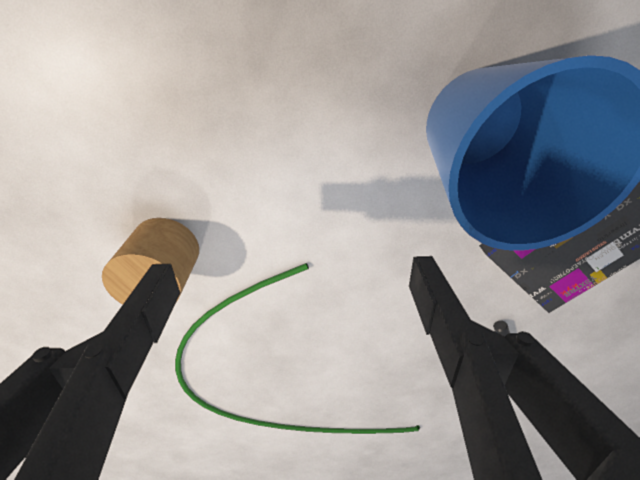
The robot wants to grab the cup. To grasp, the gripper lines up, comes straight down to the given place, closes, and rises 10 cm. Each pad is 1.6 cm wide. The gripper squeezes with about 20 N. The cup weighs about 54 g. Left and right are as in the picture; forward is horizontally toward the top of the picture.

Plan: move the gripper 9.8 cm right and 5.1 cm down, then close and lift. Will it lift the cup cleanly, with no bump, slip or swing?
No.

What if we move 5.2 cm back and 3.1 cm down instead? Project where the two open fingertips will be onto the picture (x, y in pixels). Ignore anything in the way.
[214, 313] and [384, 308]

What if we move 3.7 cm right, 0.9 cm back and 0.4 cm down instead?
[266, 288] and [486, 281]

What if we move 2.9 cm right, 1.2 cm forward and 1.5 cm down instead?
[246, 234] and [470, 228]

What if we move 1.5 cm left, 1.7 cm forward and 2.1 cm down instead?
[149, 218] and [371, 212]

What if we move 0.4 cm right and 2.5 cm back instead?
[197, 319] and [411, 312]

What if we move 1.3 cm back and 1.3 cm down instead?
[191, 282] and [400, 276]
